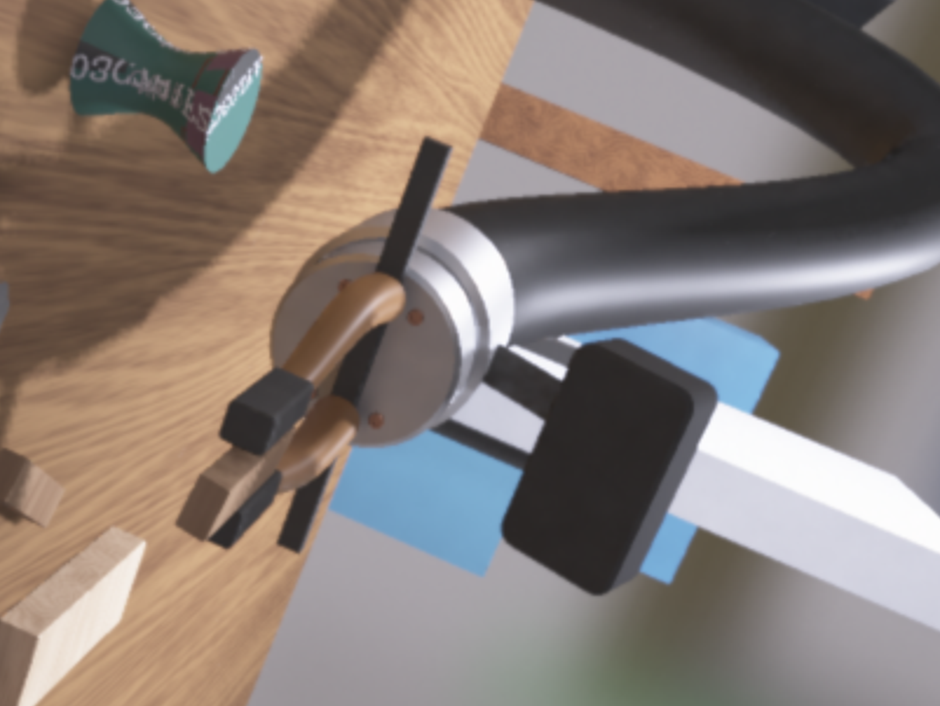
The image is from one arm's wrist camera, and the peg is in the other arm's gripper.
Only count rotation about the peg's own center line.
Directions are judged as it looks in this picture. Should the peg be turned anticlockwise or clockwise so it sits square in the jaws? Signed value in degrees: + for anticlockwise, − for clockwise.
8
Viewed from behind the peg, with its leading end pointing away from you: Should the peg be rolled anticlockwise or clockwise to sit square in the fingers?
clockwise
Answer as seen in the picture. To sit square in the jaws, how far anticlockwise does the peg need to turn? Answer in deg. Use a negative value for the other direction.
8
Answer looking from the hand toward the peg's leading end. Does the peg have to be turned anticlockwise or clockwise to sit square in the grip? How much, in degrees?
8 degrees clockwise
